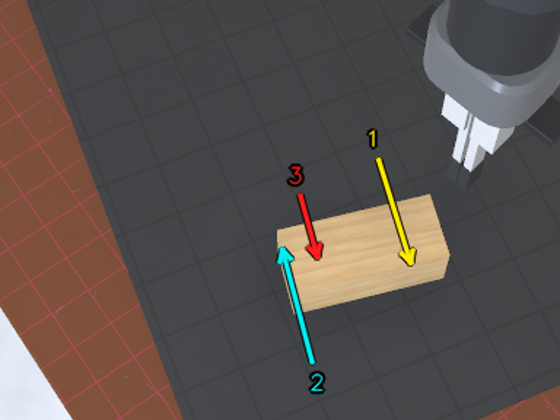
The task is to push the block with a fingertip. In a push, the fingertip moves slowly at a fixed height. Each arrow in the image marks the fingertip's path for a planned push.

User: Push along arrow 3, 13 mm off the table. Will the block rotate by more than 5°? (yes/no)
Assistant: yes
